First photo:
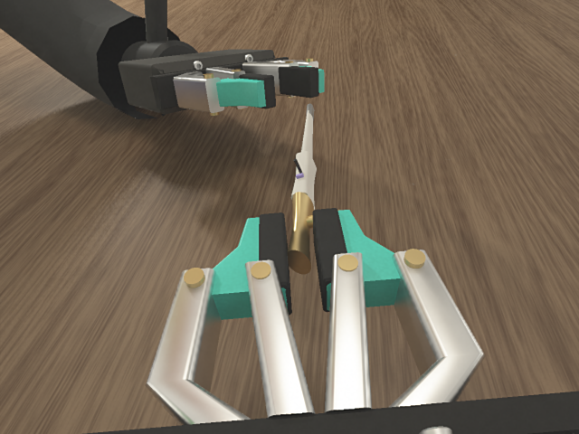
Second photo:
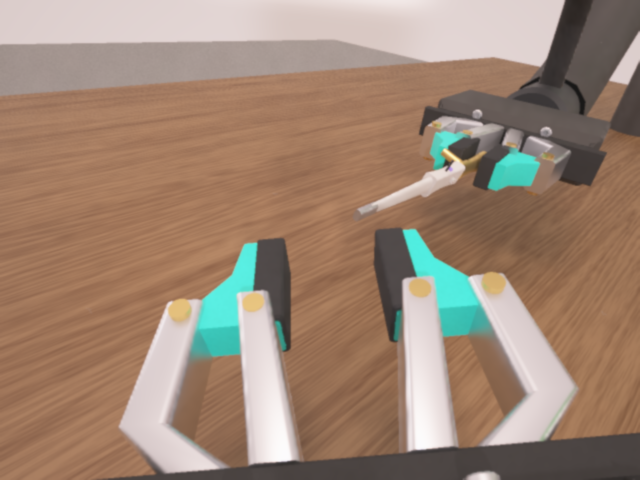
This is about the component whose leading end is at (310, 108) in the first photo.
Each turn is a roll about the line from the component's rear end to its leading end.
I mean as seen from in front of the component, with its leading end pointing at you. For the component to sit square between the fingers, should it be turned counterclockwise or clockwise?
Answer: counterclockwise
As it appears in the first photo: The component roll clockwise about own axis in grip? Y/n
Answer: no
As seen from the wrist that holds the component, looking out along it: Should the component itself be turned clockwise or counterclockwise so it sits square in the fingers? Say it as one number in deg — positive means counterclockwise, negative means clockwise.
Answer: -18
